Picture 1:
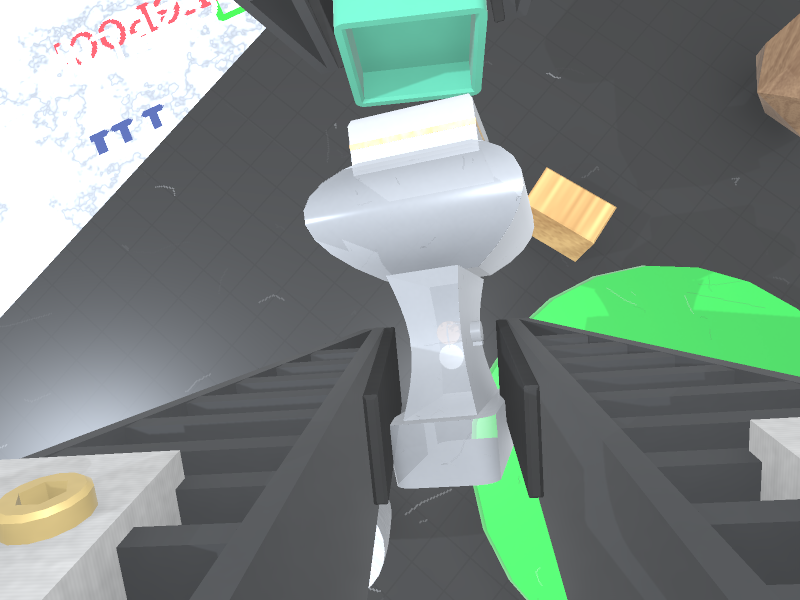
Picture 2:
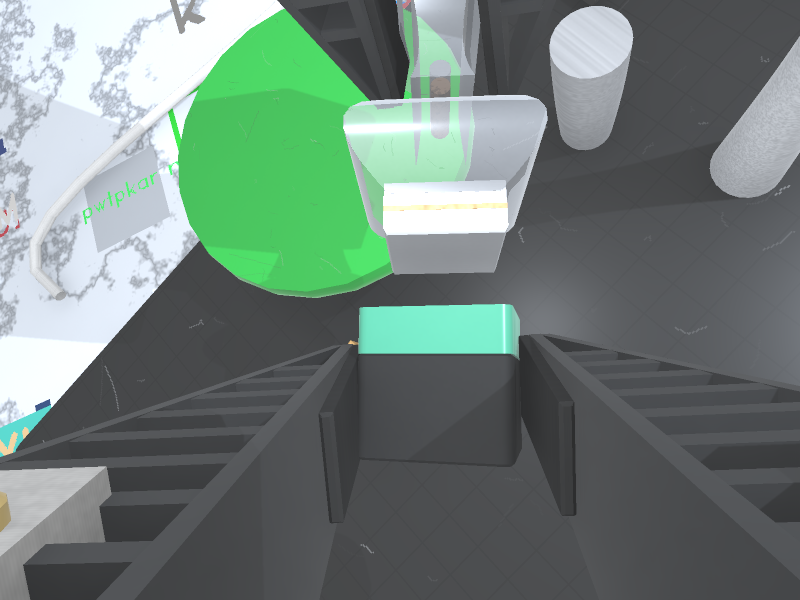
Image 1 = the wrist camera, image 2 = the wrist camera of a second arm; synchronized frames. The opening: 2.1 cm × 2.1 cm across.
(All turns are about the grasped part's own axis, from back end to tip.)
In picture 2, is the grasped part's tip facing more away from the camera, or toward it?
toward
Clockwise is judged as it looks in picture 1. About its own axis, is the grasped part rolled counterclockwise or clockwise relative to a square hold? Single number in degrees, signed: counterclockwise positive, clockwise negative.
11
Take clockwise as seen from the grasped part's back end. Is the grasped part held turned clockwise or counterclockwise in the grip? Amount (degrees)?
counterclockwise, 11°
